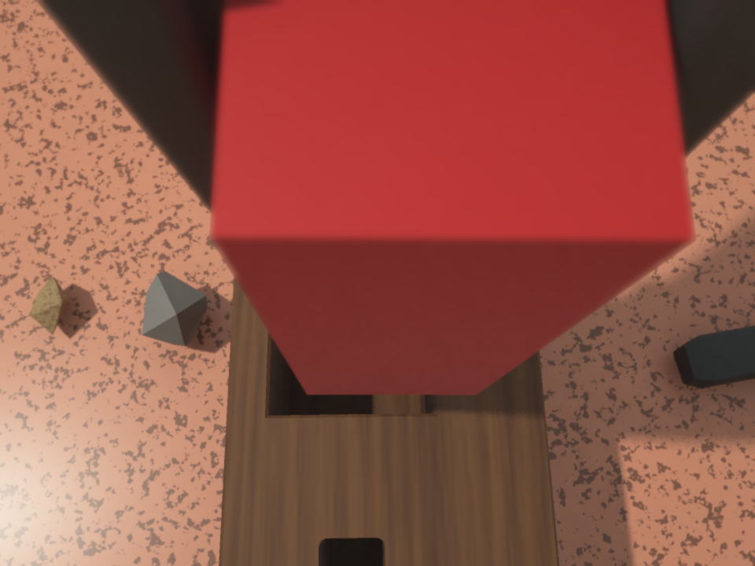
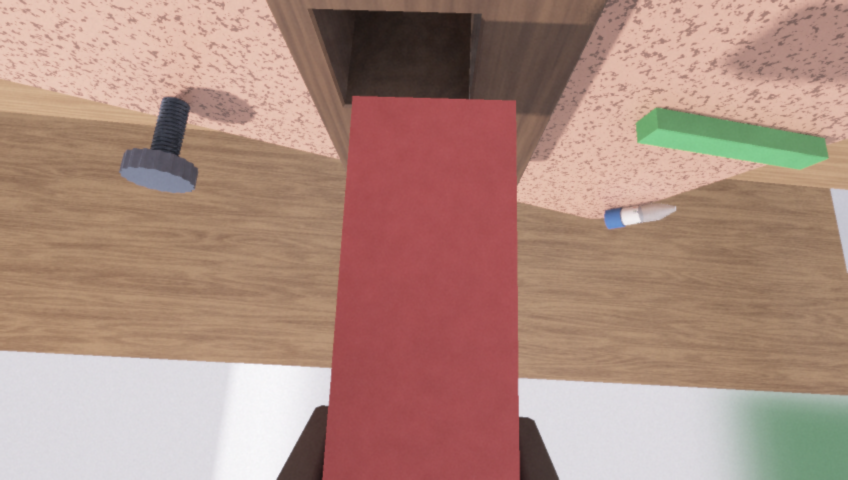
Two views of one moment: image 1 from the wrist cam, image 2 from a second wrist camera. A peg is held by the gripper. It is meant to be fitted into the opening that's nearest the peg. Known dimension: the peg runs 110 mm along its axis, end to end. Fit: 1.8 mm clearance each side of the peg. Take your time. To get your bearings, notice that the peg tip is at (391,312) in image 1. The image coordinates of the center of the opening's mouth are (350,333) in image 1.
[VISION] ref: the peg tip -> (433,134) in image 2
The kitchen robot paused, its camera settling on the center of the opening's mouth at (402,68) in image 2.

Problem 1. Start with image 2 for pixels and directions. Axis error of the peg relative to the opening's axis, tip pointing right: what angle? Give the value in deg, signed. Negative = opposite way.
-1
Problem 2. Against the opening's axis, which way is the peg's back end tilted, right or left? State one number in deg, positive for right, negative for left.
1
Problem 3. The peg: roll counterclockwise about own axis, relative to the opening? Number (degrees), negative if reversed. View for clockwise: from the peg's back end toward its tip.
-1
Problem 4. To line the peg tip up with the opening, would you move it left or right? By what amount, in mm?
left, 10.3 mm
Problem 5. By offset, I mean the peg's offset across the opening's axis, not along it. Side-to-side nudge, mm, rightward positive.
-10.3 mm
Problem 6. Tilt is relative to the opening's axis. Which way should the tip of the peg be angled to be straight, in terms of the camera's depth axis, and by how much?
Away from the camera, 3°
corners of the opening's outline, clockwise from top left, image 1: (273,260), (427,258), (433,412), (268,415)
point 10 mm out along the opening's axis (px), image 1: (349,323)
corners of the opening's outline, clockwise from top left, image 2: (311,11), (482,16), (468,111), (344,106)
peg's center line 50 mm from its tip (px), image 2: (427,312)
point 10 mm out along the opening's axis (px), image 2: (399,98)
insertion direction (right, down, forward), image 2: [0.05, -0.96, 0.26]
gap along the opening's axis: 21.3 mm
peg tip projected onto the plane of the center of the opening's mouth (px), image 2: (436,70)
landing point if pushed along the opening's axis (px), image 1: (389,334)
